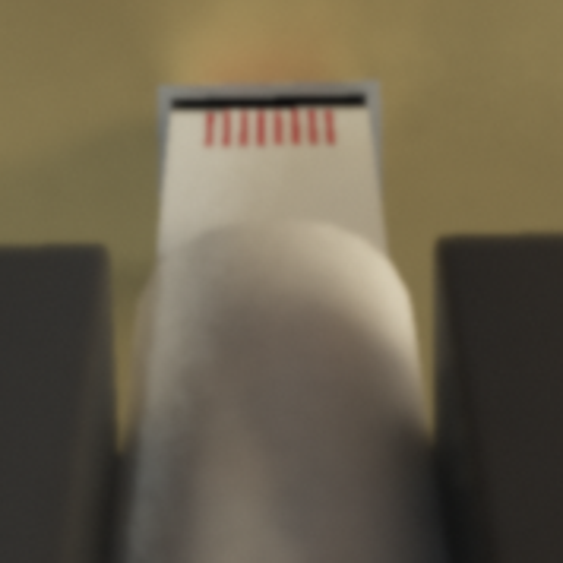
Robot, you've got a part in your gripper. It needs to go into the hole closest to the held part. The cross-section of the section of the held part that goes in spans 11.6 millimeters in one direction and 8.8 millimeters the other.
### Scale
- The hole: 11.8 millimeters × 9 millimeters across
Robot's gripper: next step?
It's lined up and straight, so guide it straight in.
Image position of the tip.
(270, 161)
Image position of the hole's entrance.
(270, 149)
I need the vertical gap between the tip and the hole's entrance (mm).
1.2 mm
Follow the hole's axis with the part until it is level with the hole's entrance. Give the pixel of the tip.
(270, 149)
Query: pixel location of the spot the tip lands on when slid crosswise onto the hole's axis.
(270, 161)
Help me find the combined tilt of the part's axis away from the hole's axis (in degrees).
0°
